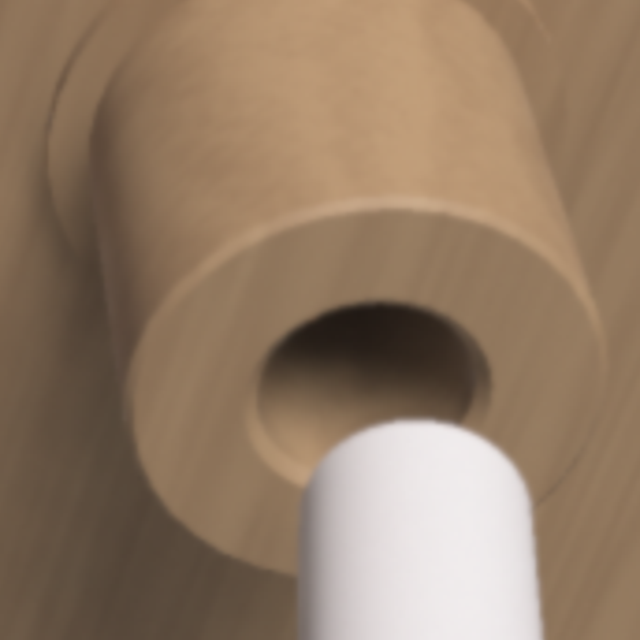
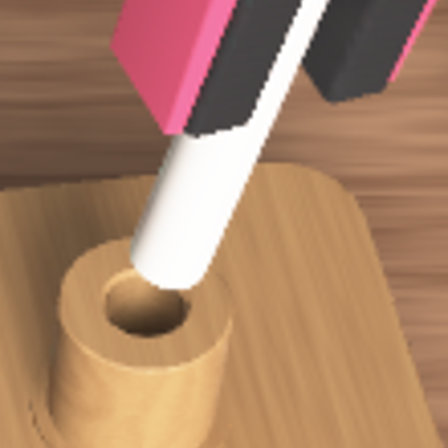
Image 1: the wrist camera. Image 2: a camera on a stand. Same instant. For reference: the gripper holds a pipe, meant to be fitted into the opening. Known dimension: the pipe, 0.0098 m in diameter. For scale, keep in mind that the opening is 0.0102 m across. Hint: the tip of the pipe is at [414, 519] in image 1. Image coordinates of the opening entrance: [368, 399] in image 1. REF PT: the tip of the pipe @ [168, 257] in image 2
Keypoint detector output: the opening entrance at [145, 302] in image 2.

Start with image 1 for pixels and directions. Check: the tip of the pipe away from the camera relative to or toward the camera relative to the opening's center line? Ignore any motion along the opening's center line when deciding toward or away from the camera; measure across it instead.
Toward
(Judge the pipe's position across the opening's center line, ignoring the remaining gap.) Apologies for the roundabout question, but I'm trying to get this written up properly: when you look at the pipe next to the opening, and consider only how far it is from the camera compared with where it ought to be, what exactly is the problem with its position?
It's too close to the camera
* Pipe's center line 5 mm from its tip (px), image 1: [417, 591]
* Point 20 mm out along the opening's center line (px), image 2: [160, 191]
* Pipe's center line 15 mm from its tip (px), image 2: [203, 175]
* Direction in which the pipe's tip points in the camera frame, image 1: [0.03, -0.40, 0.92]
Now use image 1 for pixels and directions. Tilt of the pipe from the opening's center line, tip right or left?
Right
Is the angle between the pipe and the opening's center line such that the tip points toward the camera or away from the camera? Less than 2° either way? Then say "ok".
Away
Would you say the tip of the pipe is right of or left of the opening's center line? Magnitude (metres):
Right, 0.0008 m
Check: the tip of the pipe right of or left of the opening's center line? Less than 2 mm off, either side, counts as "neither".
neither
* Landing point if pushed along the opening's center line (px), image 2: [158, 321]
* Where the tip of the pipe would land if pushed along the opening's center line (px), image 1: [371, 340]
